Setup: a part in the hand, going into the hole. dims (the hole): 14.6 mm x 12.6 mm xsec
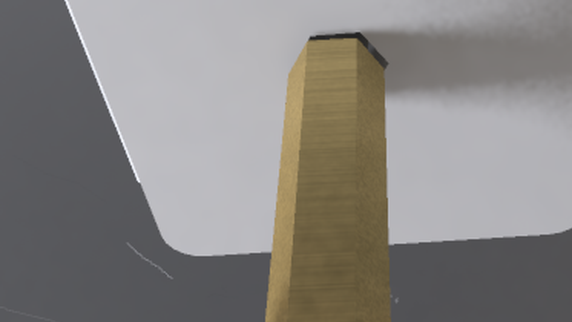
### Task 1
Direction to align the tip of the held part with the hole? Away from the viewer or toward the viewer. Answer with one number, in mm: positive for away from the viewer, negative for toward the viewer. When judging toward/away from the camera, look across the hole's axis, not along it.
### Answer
0.5

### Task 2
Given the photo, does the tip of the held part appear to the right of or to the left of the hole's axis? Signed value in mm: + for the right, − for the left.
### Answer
-0.6

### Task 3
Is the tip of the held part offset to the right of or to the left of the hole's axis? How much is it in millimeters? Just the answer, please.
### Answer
left, 0.6 mm

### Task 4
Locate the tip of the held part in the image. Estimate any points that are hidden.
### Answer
(336, 69)

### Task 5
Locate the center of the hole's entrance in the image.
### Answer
(340, 67)

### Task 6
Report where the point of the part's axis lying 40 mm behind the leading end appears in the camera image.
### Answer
(328, 295)

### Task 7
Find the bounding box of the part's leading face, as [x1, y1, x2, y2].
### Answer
[295, 39, 377, 97]

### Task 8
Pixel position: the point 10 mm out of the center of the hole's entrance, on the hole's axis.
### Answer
(338, 113)

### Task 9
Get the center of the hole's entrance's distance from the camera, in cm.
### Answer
13.5 cm

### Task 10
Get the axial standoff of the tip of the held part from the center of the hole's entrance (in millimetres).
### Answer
1.1 mm

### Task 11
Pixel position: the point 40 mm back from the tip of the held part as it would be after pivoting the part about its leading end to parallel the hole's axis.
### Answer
(328, 295)
